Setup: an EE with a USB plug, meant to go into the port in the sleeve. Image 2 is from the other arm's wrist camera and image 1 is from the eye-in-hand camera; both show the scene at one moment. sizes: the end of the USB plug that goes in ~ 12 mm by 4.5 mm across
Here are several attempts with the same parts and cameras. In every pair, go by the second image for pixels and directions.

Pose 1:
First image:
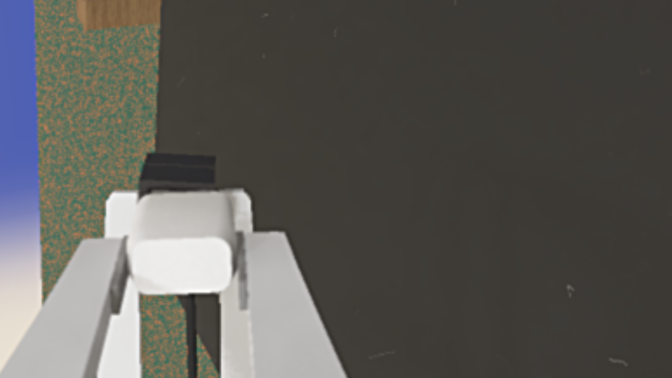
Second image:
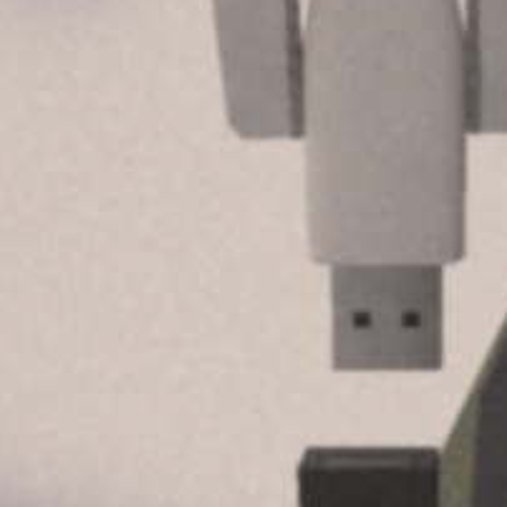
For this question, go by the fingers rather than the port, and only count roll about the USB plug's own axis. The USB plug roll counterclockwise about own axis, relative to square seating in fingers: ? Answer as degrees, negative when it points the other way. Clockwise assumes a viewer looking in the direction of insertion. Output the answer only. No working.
0

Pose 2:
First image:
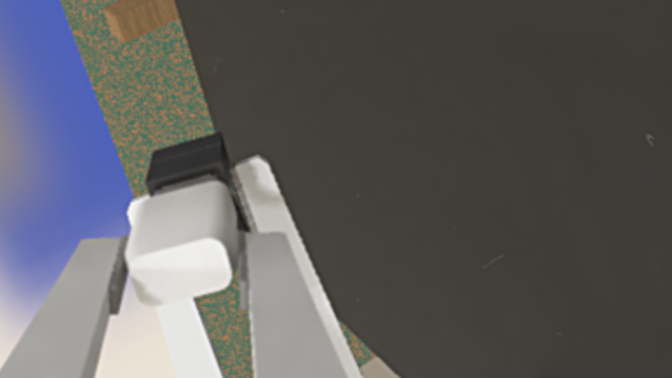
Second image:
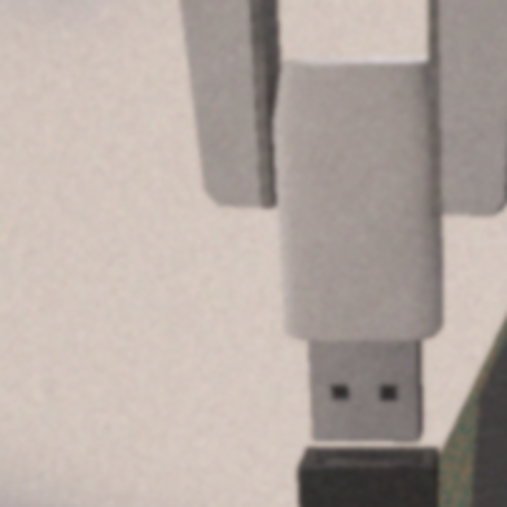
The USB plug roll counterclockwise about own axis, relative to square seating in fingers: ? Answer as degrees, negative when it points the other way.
13

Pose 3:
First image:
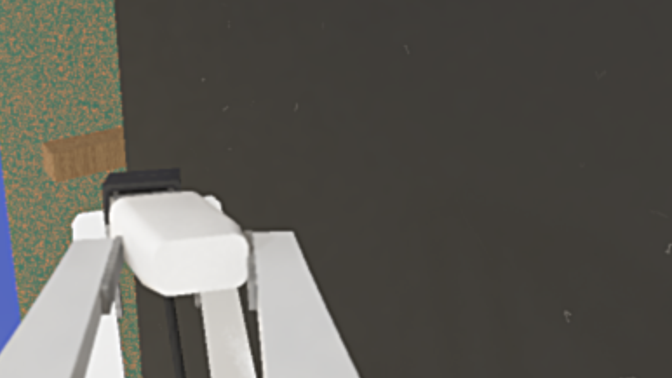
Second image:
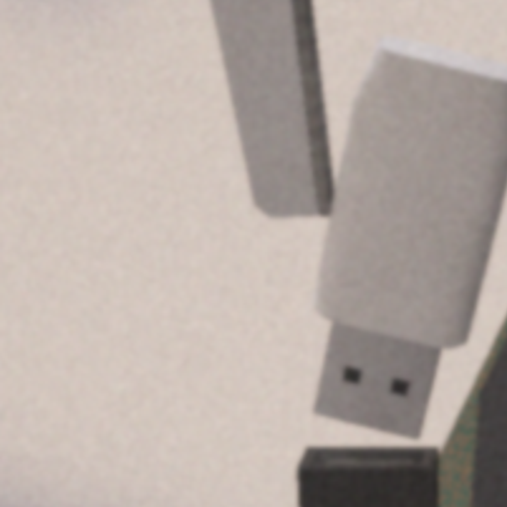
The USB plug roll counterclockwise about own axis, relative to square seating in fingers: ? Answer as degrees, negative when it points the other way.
-1

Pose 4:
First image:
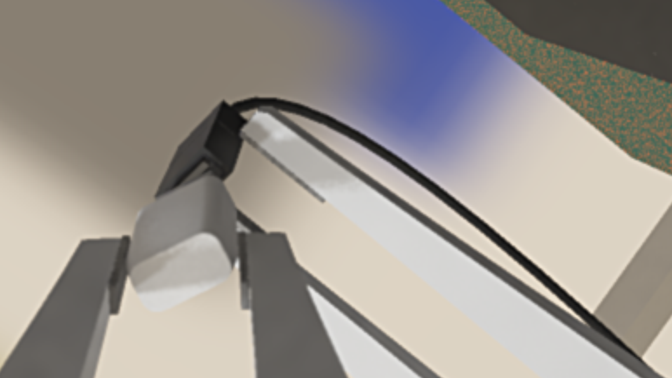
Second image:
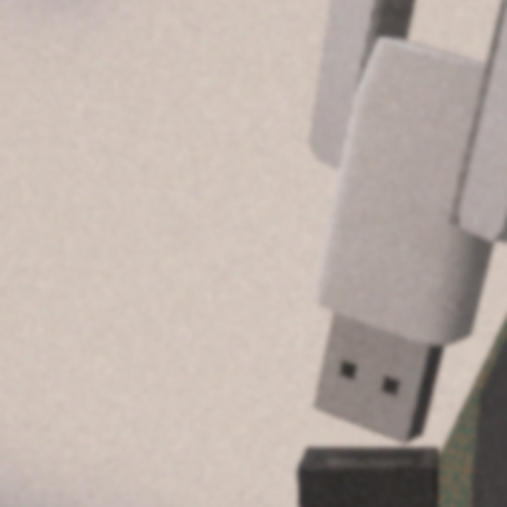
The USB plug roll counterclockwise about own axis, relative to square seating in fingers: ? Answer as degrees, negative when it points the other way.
25
